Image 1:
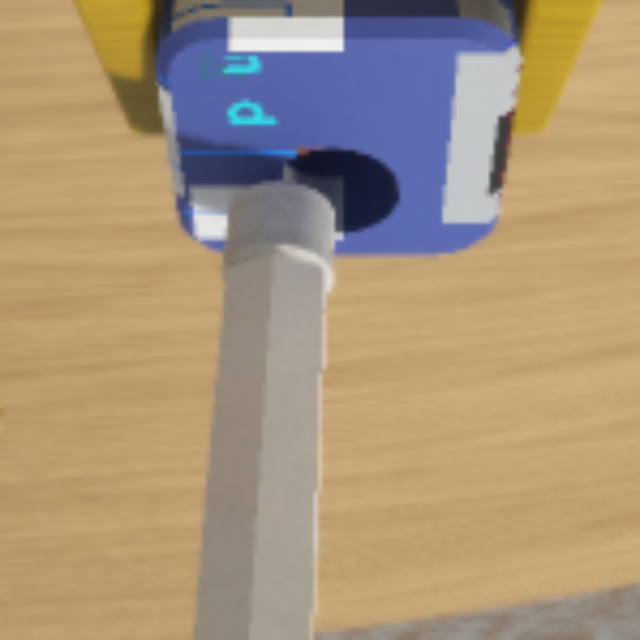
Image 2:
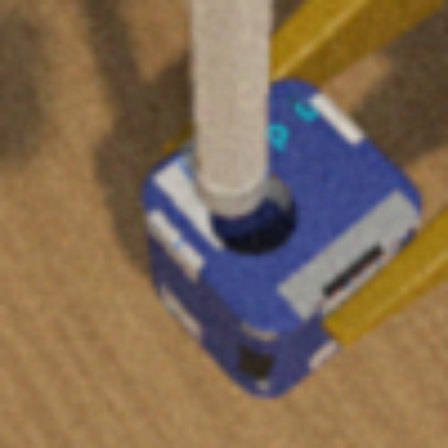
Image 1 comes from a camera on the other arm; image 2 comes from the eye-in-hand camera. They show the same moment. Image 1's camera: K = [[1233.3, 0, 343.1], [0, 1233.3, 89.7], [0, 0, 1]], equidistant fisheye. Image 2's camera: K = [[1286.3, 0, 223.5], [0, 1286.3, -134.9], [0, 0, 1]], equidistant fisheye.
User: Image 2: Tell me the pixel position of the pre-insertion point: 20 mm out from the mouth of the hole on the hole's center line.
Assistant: [255, 159]

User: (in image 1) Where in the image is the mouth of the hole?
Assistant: [332, 193]

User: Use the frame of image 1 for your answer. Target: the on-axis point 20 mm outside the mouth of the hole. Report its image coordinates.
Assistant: [332, 361]

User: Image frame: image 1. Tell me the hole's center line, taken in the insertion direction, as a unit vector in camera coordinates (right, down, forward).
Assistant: [0.00, -0.72, 0.69]

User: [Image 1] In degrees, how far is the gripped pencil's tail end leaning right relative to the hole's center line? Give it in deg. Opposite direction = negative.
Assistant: -1

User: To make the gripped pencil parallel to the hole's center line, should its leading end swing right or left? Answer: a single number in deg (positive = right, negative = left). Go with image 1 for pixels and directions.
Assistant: -1

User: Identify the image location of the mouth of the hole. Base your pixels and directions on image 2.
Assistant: [252, 214]

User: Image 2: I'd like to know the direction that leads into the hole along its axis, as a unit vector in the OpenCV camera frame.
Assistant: [0.00, 0.62, 0.78]

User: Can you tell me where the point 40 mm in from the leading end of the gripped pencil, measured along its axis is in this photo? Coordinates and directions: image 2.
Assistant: [228, 51]

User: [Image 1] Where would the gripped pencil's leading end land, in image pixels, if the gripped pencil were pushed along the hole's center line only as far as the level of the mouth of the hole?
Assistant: [282, 193]

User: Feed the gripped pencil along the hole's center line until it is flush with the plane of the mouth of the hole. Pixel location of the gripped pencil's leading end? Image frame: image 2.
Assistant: [230, 192]

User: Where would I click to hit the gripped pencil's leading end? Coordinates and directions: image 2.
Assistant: [230, 187]

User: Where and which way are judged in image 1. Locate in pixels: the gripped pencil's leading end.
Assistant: [282, 207]

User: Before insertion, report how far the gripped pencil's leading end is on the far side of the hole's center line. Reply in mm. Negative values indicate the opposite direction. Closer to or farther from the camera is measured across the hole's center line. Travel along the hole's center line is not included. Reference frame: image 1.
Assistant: +0.3

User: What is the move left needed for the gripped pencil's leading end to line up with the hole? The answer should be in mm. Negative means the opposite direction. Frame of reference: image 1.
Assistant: -5.1

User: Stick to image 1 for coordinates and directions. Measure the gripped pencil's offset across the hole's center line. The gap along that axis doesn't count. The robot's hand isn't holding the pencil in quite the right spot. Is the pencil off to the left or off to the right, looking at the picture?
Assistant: It's off to the left.
